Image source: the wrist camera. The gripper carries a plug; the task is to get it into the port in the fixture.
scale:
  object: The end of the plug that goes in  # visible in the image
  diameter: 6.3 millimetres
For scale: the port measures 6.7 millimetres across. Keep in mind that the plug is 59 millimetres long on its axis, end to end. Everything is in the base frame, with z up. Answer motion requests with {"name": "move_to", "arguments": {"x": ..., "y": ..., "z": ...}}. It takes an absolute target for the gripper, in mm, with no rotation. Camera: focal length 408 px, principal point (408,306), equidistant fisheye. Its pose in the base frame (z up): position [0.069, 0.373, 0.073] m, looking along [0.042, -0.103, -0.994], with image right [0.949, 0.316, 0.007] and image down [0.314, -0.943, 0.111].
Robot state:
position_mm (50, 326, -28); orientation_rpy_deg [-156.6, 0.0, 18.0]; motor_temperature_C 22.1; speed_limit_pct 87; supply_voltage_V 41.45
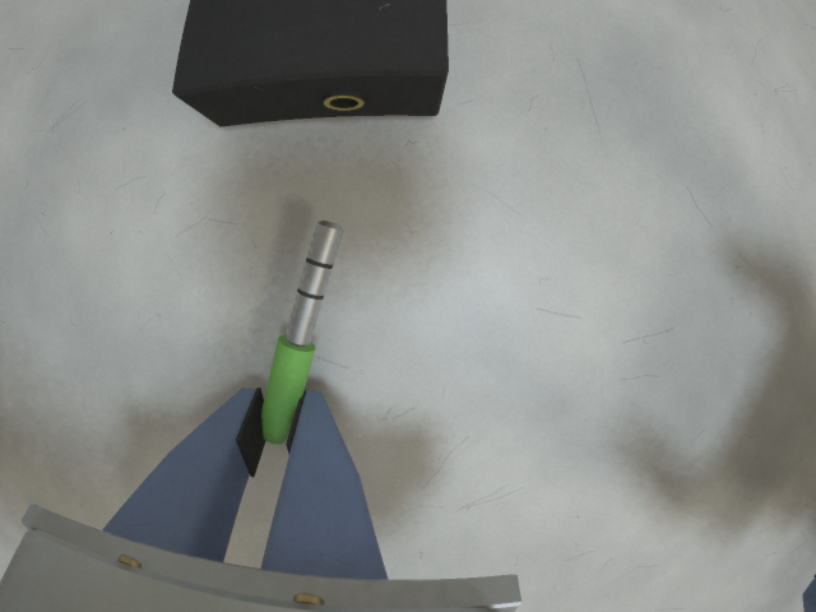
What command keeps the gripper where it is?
{"name": "move_to", "arguments": {"x": 50, "y": 326, "z": -28}}
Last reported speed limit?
87%
